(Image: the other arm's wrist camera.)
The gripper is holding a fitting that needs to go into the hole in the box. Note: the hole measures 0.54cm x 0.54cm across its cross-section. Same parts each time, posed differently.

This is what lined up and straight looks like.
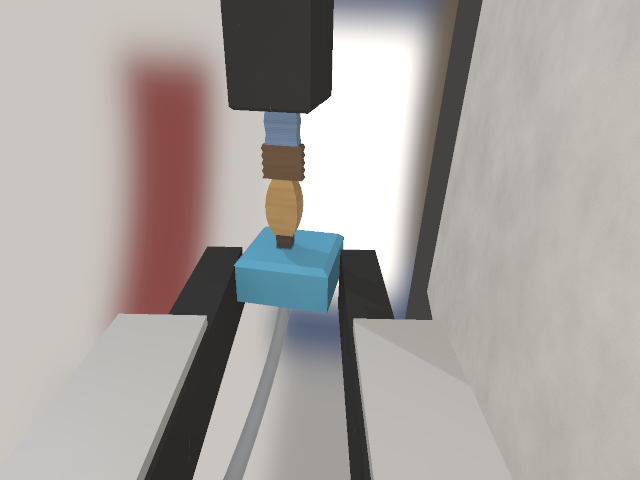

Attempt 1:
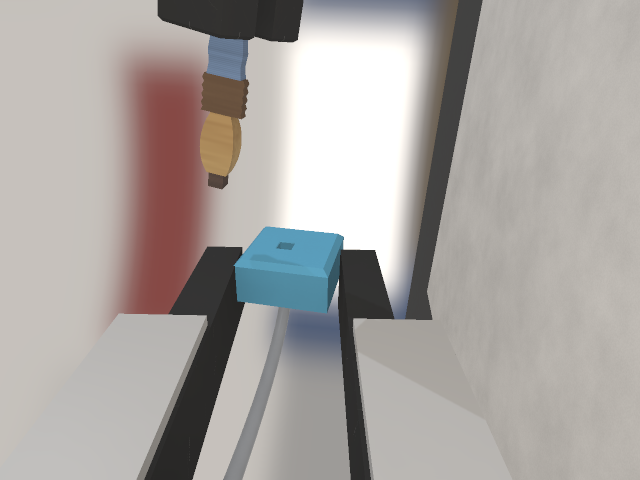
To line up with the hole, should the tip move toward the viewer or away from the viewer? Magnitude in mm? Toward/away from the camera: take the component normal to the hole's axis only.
8.7 mm toward

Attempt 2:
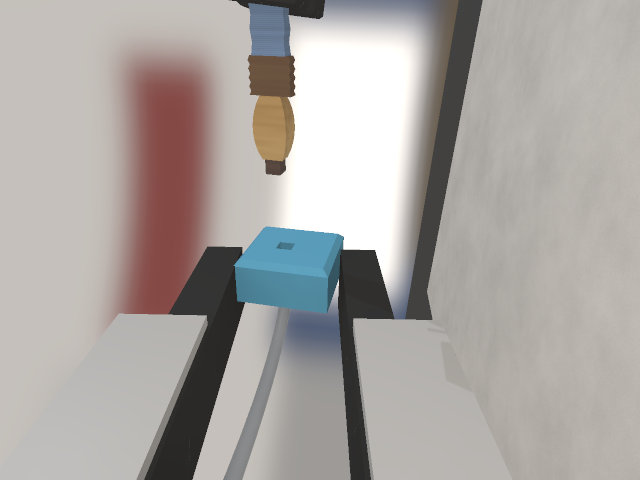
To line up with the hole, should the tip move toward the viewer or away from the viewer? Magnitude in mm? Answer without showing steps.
3.4 mm toward

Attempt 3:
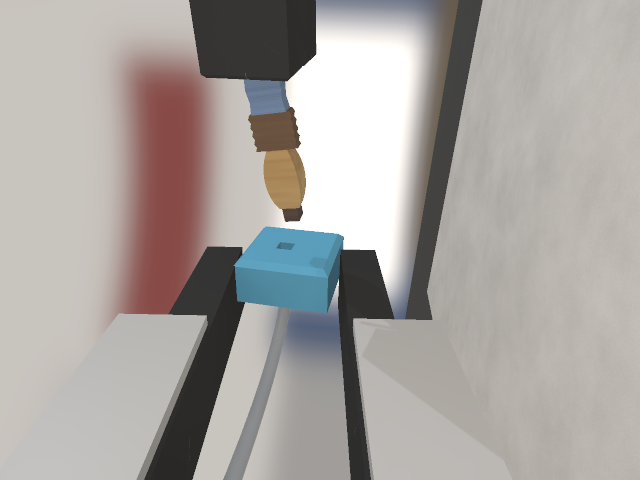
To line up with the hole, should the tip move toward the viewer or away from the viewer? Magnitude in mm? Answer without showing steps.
3.0 mm away

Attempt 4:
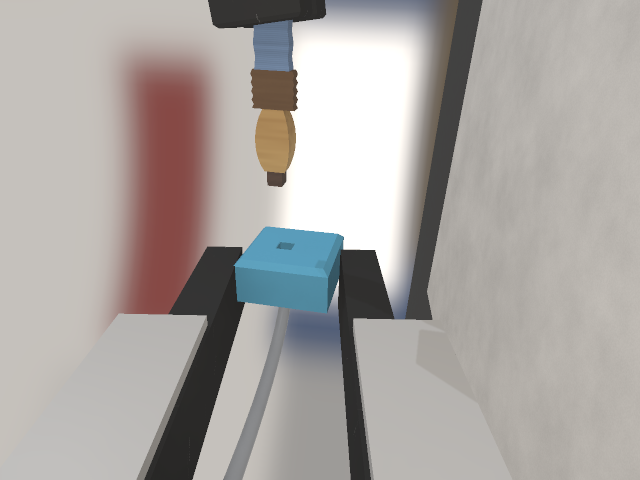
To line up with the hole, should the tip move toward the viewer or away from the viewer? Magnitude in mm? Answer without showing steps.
2.6 mm toward

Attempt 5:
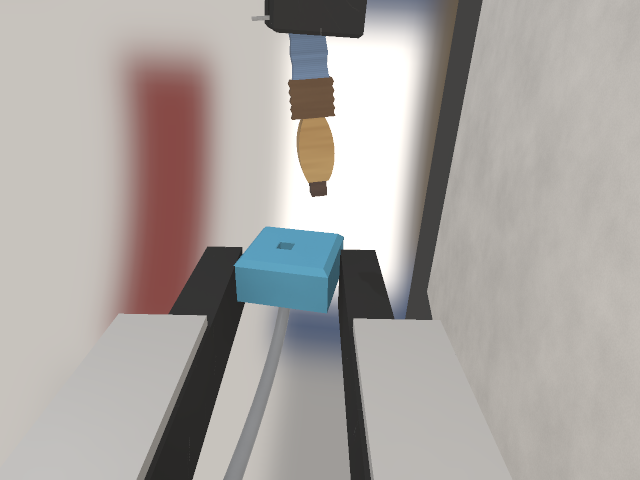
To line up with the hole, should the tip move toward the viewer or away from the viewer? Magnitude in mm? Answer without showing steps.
1.6 mm away

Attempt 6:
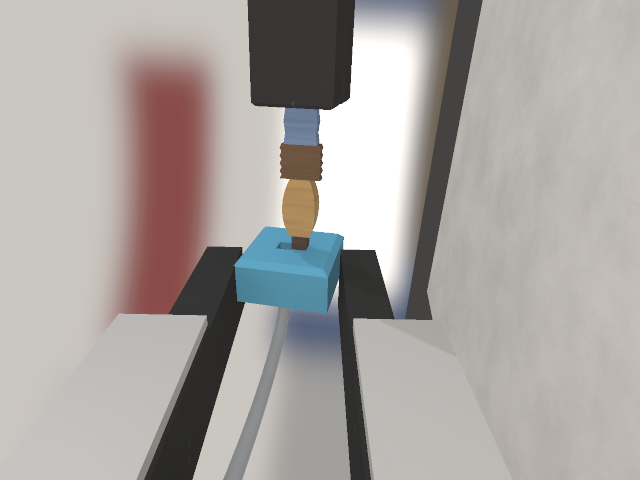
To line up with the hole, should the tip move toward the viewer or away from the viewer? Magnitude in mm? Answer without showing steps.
2.2 mm away

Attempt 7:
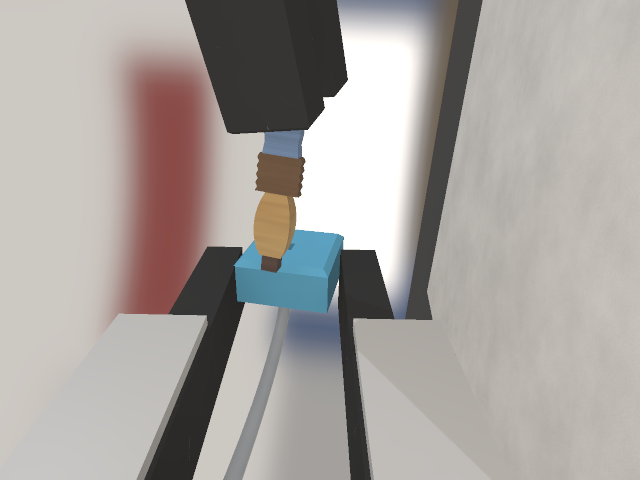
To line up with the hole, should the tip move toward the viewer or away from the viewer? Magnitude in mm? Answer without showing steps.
17.6 mm away
